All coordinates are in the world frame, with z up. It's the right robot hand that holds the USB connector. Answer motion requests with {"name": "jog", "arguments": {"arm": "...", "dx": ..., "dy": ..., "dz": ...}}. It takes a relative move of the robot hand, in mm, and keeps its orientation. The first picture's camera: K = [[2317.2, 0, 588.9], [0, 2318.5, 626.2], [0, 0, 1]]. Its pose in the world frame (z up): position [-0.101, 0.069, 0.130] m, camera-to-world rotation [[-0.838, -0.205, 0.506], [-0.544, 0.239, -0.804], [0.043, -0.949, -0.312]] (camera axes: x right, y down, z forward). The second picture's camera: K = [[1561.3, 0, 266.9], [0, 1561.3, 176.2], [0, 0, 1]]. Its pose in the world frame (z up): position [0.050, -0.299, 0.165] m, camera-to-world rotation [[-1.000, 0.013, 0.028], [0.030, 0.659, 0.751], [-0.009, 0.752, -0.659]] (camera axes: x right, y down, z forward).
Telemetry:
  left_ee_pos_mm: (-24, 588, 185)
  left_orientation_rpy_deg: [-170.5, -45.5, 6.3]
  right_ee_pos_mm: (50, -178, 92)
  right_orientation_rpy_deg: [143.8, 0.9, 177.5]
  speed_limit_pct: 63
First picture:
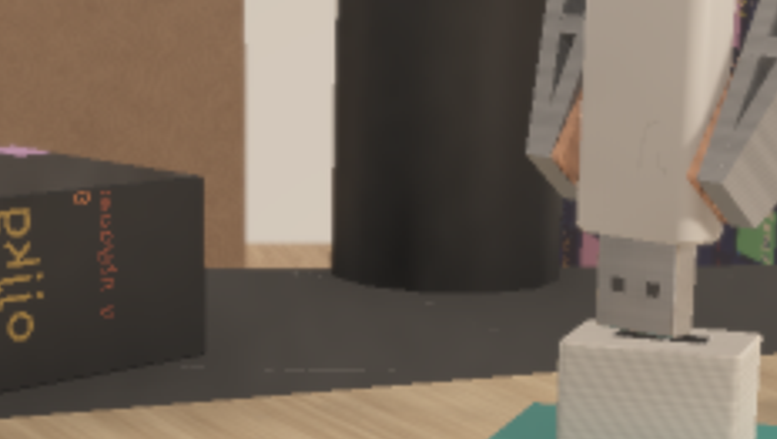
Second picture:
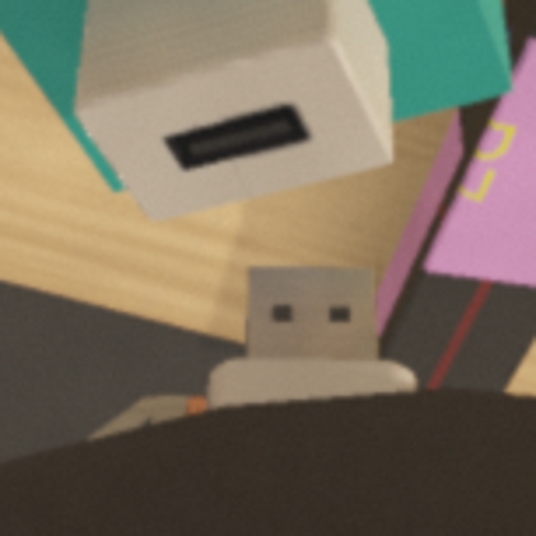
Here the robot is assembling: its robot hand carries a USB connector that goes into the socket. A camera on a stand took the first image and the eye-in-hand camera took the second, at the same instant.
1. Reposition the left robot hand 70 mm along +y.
{"name": "jog", "arguments": {"arm": "left", "dx": 0, "dy": 70, "dz": 0}}
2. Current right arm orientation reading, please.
[143.8, 0.9, 177.5]
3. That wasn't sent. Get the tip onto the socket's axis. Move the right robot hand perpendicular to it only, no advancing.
{"name": "jog", "arguments": {"arm": "right", "dx": 6, "dy": -16, "dz": 0}}
